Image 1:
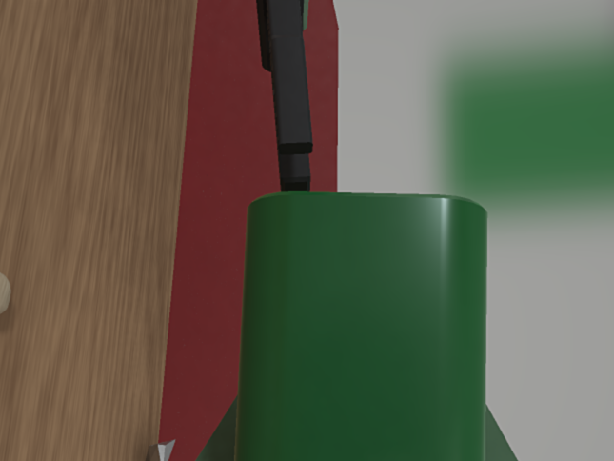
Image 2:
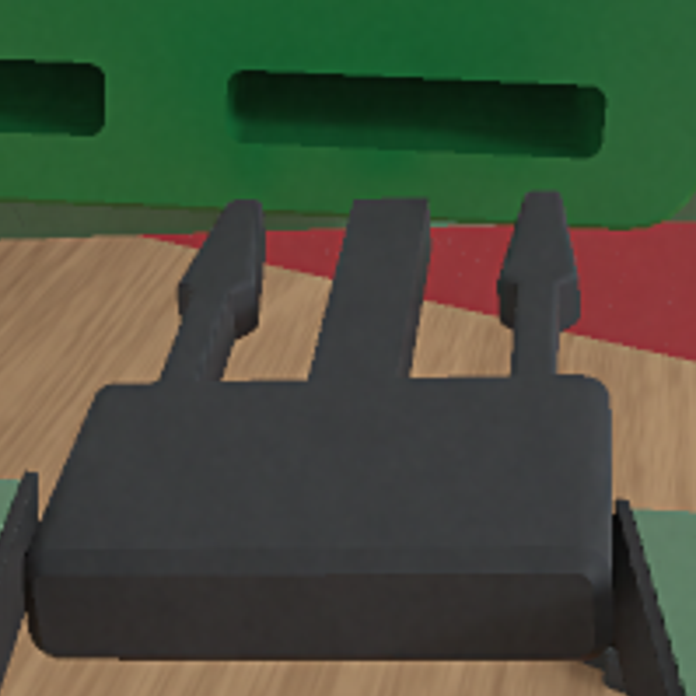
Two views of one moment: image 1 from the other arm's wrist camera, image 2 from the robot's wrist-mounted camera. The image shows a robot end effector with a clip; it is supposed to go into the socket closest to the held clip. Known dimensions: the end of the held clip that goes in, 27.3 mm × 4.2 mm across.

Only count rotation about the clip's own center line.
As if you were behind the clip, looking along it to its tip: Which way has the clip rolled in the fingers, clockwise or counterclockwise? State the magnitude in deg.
7 degrees counterclockwise
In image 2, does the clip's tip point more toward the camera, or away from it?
Away
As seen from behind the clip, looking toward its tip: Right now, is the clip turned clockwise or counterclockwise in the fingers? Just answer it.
Counterclockwise
